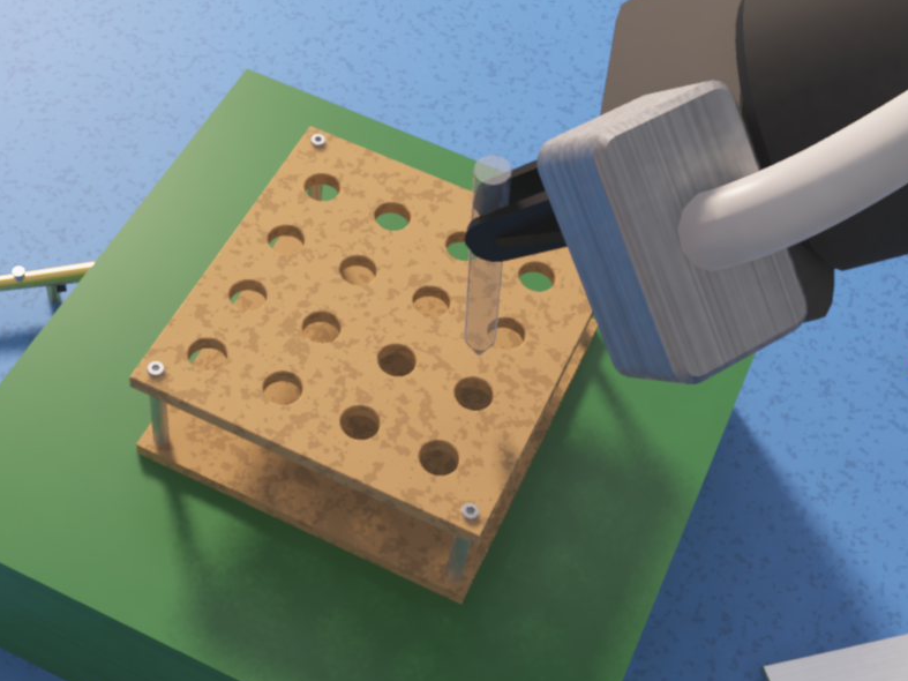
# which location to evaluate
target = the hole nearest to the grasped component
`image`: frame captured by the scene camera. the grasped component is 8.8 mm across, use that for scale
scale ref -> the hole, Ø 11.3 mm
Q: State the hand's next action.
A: Tilt the grasped component's tail end 5° right and 4° farther from the camera, pivoting on its leading end. Move the grasped component 1 mm right and 5 mm closer to the camera. Then guide it straight in.
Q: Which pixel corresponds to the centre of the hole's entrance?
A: [474, 393]
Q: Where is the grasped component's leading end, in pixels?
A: [478, 352]
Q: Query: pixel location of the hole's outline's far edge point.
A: [477, 378]
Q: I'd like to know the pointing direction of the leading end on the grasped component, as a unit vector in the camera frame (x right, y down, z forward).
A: [0.02, 0.52, 0.85]
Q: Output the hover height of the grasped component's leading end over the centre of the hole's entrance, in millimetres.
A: 13 mm
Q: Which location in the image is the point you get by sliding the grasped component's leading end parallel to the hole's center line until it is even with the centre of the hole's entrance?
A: [472, 378]
